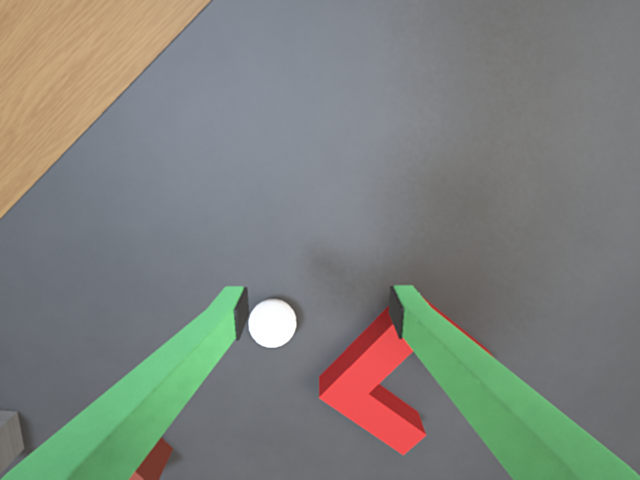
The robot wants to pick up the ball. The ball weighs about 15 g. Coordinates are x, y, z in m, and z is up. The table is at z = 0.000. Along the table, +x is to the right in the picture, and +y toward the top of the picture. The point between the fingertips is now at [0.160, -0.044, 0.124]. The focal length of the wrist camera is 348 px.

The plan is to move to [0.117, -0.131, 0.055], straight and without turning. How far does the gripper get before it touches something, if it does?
All the way

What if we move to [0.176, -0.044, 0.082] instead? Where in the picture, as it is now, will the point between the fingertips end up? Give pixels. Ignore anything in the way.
[346, 264]

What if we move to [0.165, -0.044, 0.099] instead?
[327, 276]

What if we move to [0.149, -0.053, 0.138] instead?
[290, 337]

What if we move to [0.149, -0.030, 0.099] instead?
[294, 251]

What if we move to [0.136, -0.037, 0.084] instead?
[273, 255]

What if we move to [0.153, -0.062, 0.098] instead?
[304, 308]

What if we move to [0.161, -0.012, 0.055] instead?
[319, 198]

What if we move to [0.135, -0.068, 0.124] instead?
[262, 347]
